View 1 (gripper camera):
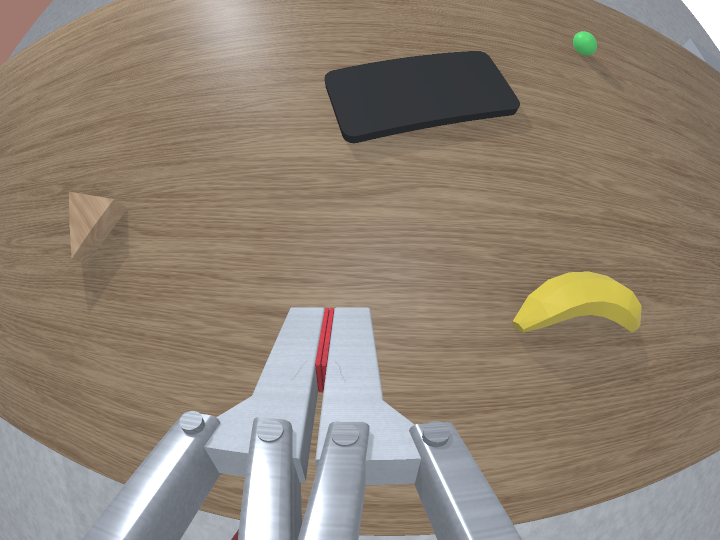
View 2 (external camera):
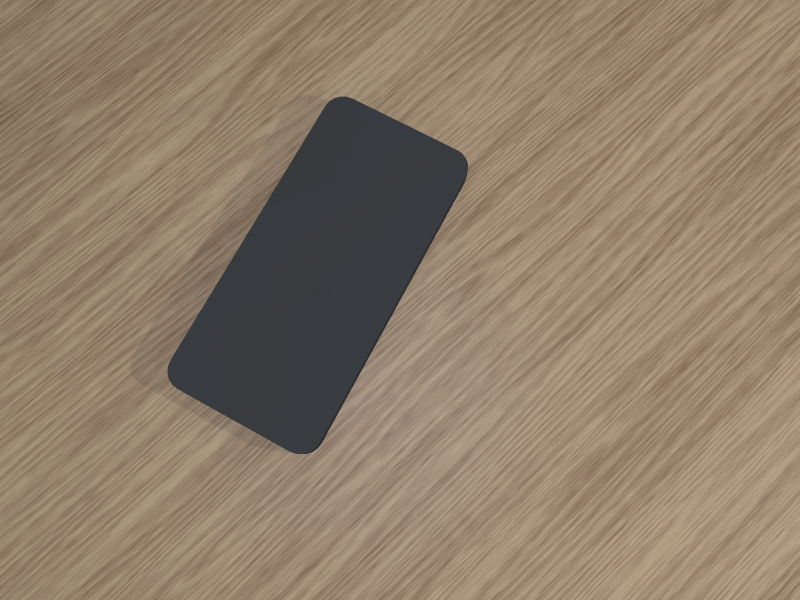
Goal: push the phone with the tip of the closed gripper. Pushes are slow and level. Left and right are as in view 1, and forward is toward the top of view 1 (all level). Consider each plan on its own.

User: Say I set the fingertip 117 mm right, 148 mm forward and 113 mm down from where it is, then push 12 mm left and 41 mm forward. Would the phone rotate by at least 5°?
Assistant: Yes

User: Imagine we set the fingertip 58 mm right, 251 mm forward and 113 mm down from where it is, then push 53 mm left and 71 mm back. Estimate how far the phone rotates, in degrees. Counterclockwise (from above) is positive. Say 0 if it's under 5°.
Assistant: 24

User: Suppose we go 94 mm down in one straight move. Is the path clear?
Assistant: Yes.

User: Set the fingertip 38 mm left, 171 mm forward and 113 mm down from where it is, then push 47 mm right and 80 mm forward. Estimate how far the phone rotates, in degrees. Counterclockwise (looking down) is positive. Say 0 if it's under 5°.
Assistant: -34

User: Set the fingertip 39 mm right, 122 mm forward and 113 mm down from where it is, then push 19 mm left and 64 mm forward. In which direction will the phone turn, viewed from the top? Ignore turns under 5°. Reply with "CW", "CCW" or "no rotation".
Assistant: CW

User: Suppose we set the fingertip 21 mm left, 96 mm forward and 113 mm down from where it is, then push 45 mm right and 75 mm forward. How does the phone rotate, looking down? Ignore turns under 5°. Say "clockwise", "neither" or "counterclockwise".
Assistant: clockwise

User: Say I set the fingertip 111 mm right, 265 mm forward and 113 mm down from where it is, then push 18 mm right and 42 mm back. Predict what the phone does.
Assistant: It slides, and turns clockwise by about 20° (seen from above).

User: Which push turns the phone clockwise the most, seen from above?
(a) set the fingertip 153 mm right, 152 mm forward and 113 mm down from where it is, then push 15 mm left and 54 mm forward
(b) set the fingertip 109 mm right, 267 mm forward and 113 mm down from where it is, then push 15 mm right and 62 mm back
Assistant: (b)

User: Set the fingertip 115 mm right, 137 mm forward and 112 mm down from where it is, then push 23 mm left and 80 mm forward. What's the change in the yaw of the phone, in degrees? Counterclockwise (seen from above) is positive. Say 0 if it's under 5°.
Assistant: 32

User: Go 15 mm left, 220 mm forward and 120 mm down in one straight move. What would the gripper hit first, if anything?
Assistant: The phone

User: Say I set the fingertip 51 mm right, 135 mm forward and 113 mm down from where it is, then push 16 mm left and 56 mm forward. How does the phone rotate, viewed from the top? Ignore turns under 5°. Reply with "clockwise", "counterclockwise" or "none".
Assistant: clockwise
